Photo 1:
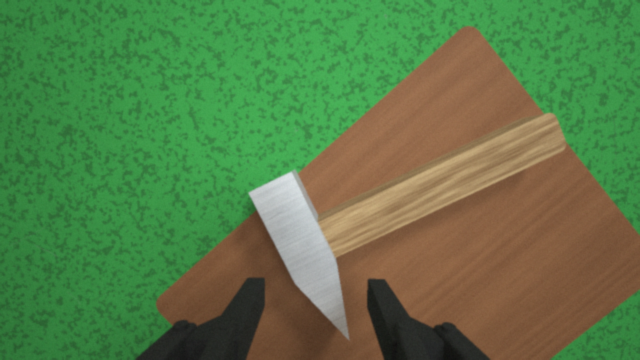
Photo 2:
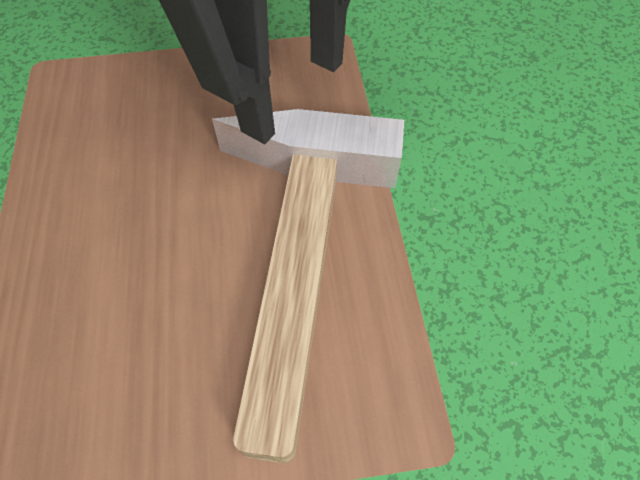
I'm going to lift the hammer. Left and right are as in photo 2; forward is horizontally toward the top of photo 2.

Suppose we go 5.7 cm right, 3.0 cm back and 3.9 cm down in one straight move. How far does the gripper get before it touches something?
About 4.8 cm
